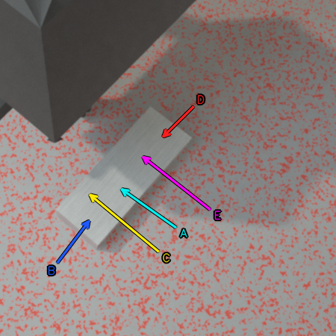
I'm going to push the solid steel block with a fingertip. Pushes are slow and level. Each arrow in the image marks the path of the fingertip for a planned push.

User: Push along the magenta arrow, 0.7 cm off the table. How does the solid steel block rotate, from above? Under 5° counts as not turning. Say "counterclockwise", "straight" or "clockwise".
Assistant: counterclockwise
